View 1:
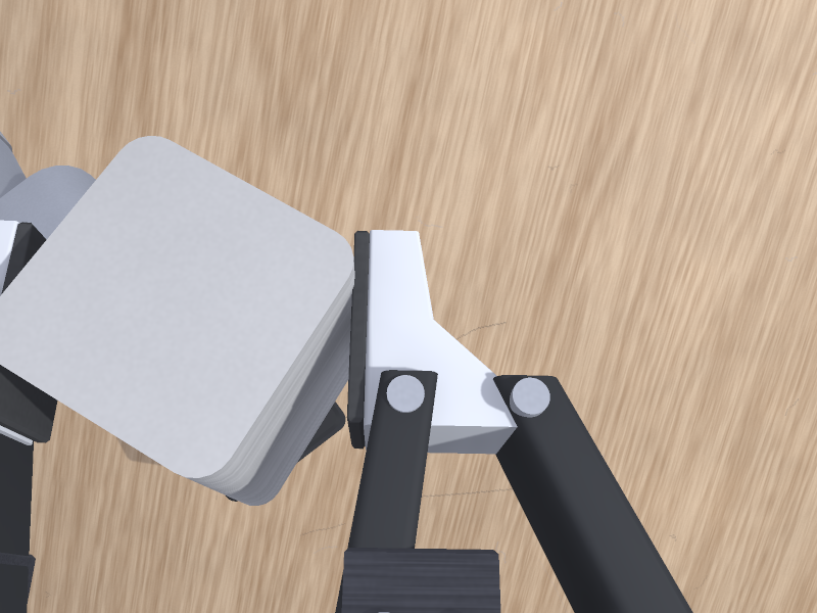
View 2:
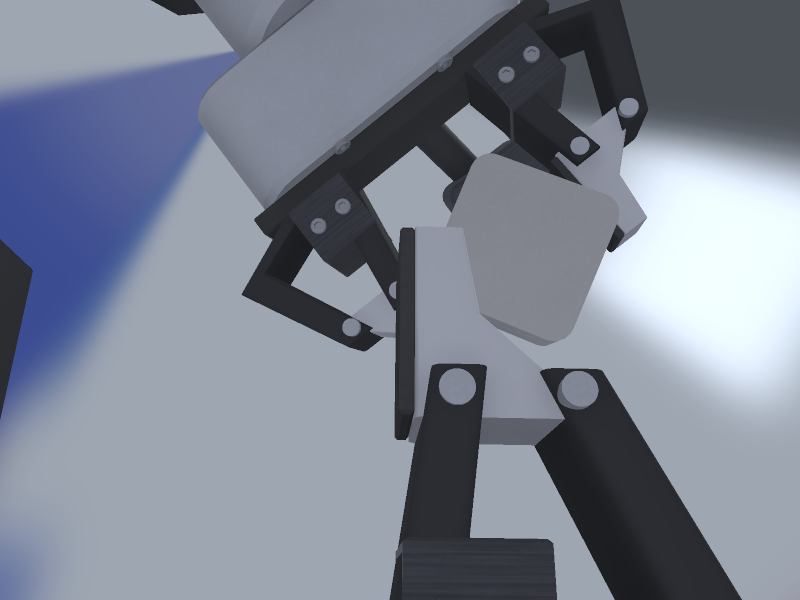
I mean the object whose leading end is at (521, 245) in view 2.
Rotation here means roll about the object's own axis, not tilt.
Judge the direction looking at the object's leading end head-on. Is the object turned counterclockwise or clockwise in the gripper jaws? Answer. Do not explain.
counterclockwise

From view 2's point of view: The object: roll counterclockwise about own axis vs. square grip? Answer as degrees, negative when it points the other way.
29
